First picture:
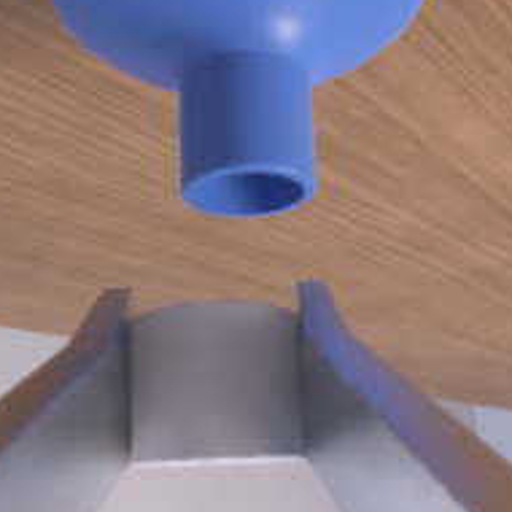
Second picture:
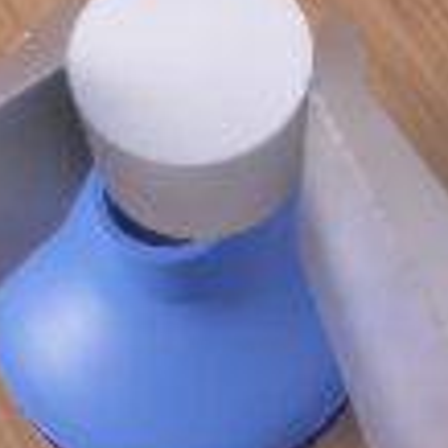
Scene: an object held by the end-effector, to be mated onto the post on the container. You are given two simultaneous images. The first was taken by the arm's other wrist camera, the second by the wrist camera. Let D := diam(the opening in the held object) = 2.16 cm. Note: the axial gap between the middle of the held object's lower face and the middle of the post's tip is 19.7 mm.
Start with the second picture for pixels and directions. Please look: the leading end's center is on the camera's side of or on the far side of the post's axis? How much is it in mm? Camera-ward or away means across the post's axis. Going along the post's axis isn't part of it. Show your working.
The second picture: leading end at [203, 140], post at [169, 184]
The first picture: leading end at [214, 319], post at [249, 195]
Let g be the gap along the axis, d the offset away from the second picture's camera, and s the offset to the right in the second picture
s ≈ 4.9 mm
In the second picture it looks 4.0 mm out along the axis: 0.39 g + 0.92 d - 0.04 s = 4.0
In the first picture it looks 17.6 mm out along the axis: 0.93 g + 0.35 d + 0.11 s = 17.6
Solving: g = 19.8 mm, d = -3.8 mm
Final answer: camera's side, 3.8 mm

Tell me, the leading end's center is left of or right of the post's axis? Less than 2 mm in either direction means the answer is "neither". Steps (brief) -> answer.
Leading end at [203, 140], post at [169, 184]
Gap along the axis ≈ 19.7 mm
Pushed straight on, it lands at [211, 203]
Its miss has a component of 38.6 px right
Scale that way ≈ 7.9 px/mm
Offset = 38.6 / 7.9 = 4.9 mm
Final answer: right

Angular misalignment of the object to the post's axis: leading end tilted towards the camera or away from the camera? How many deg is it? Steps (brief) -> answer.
If it were straight, the object would be seen about 25° from end-on
It's seen about 25° from end-on
Its rear end leans 25 - 25 = 0°
Final answer: 0°
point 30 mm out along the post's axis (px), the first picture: [257, 390]
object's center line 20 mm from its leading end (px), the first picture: [218, 459]
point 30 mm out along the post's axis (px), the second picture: [146, 78]
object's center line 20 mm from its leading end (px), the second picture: [191, 55]
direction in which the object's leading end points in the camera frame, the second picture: [-0.08, 0.48, 0.87]
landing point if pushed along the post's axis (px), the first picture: [210, 191]
